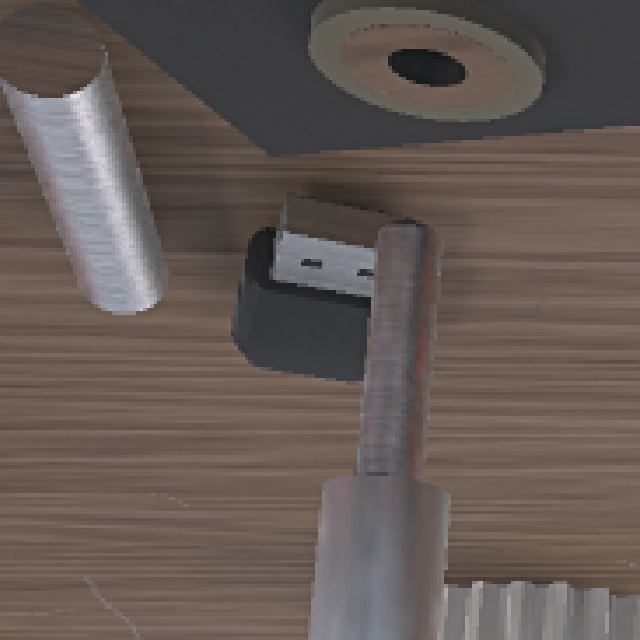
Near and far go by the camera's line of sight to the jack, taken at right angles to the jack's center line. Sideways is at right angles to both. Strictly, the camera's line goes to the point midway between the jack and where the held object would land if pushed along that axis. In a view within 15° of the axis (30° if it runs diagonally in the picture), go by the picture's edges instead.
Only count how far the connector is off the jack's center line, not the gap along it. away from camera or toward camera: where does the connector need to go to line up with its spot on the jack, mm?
toward camera, 7.7 mm

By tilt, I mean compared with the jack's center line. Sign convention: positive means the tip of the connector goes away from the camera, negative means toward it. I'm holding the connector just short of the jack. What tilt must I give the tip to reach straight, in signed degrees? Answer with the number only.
2
